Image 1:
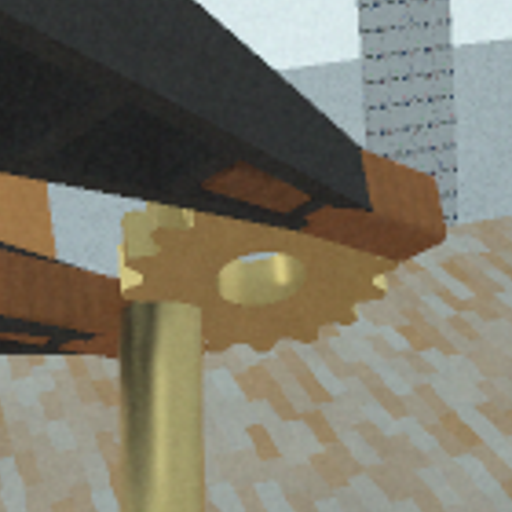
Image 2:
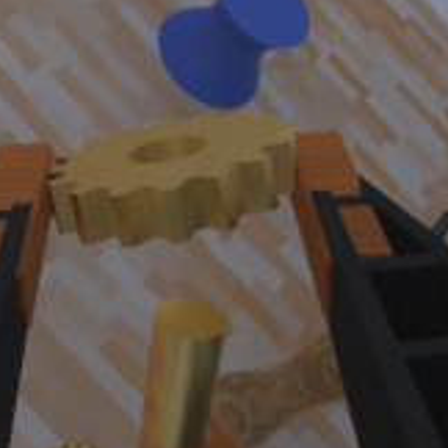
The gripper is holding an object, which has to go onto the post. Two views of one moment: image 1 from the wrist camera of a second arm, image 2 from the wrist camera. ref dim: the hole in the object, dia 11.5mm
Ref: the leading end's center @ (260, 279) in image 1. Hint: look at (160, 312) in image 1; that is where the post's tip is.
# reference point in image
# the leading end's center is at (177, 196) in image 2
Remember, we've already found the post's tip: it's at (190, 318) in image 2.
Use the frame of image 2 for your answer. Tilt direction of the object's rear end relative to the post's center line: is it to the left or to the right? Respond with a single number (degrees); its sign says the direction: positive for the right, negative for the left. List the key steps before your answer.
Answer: Leading end at (177, 196)
10 mm back along its center line: (164, 130)
If it were straight, that would be at (184, 132)
The difference has a component of 21.3 px to the left
At about 7.28 px/mm, that's 21.3 / 7.28 = 2.9 mm
Its rear end leans asin(2.9 / 10) = 17° that way, so its leading end points to the right
=> -17
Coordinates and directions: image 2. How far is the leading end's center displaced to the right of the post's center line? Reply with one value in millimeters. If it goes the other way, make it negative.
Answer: -3.7
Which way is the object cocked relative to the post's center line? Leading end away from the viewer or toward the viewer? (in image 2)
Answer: toward
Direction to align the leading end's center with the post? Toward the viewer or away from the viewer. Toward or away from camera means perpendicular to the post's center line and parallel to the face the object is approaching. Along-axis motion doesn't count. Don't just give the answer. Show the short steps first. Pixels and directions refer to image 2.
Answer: Image 2: leading end at (177, 196), post at (190, 318)
Image 1: leading end at (260, 279), post at (160, 312)
Let g be the gap along the axis, d the offset away from image 2's camera, and s the offset to the right in image 2
s ≈ -3.7 mm
In image 2 it looks 16.9 mm out along the axis: 0.82 g + 0.57 d + 0.01 s = 16.9
In image 1 it looks 4.0 mm out along the axis: 0.96 g - 0.15 d + 0.22 s = 4.0
Solving: g = 7.9 mm, d = 18.4 mm
=> toward
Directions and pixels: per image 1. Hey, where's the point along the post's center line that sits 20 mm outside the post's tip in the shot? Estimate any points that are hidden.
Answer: (158, 149)
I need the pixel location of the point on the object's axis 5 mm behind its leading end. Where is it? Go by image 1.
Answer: (256, 247)
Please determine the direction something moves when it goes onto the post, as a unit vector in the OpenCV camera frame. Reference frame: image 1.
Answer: [0.01, 0.95, -0.31]
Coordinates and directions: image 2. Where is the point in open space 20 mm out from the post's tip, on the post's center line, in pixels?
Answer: (208, 182)
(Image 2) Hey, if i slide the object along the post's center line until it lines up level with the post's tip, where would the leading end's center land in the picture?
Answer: (171, 244)
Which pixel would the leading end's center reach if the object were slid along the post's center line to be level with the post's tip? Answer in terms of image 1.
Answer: (262, 341)
